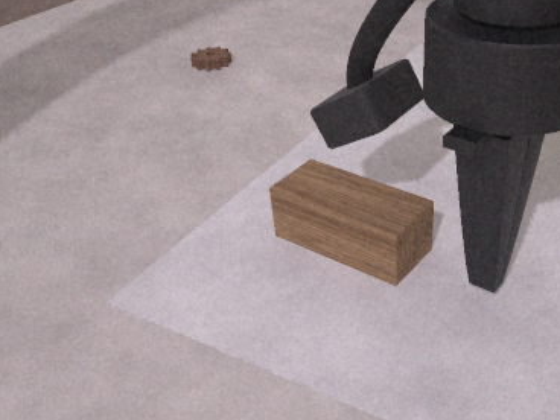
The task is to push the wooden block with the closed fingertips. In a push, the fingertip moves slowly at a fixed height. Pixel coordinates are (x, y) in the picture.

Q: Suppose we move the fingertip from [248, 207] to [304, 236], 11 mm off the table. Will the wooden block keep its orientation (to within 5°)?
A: No.
